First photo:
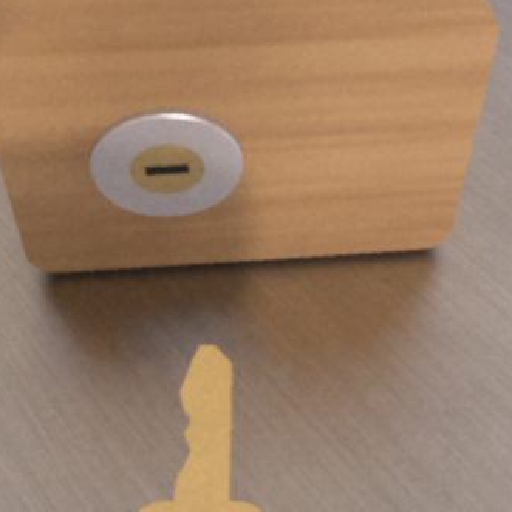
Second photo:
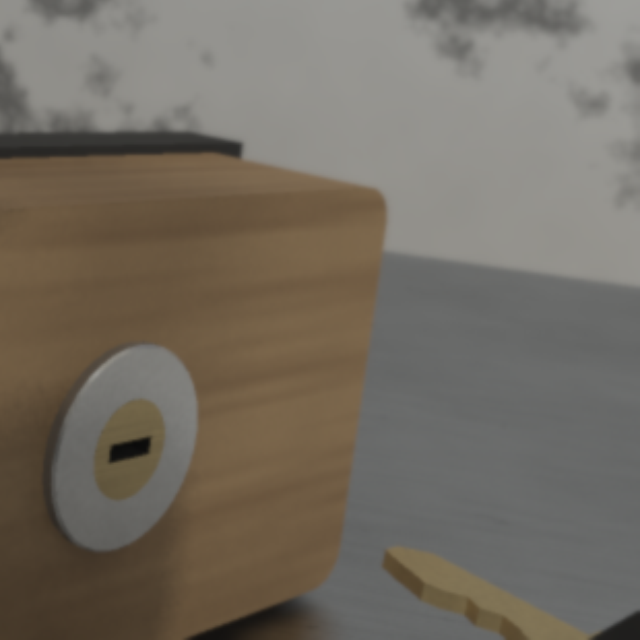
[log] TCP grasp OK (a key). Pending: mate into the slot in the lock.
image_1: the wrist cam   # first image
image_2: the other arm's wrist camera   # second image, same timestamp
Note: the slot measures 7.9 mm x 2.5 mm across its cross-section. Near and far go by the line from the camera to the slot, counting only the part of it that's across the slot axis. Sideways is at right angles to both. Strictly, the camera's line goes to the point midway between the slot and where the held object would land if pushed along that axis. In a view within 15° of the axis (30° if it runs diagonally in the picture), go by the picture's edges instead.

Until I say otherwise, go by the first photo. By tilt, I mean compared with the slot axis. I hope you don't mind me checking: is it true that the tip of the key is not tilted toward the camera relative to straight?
No
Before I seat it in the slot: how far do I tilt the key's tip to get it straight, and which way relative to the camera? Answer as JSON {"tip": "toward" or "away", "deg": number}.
{"tip": "away", "deg": 3}
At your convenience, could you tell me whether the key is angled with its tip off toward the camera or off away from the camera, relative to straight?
Toward
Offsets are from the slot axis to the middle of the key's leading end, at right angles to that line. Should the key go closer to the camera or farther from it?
Closer
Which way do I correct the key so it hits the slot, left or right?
left
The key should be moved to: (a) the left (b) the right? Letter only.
a
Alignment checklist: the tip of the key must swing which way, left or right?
left
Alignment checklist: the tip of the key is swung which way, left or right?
right
